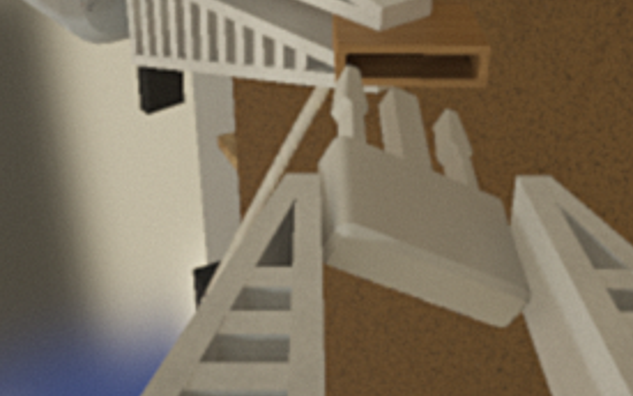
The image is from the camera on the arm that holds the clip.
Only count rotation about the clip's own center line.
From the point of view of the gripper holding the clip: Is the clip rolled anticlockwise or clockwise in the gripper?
clockwise
